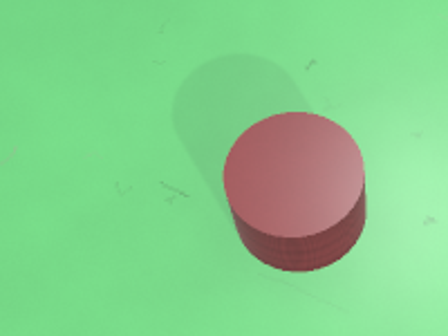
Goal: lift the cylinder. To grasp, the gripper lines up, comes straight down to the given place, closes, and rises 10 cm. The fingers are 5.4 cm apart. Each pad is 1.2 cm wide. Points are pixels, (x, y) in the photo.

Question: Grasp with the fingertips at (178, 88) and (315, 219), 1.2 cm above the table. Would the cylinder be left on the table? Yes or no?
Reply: Yes
